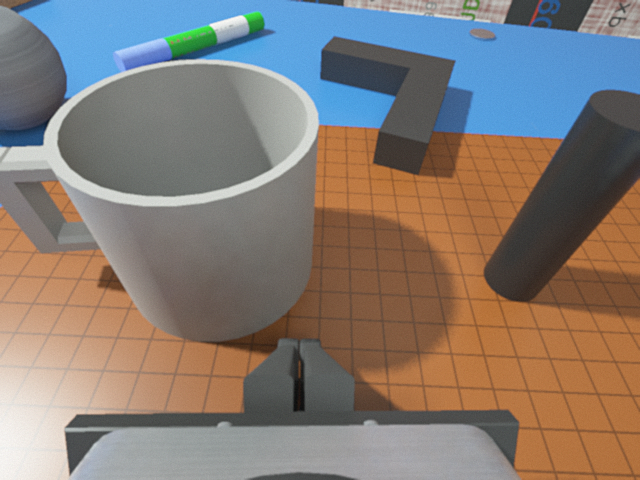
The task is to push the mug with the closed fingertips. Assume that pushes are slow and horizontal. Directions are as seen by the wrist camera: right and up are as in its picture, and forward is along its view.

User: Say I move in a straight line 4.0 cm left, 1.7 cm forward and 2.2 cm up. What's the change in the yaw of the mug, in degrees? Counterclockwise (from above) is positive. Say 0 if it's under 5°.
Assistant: -17
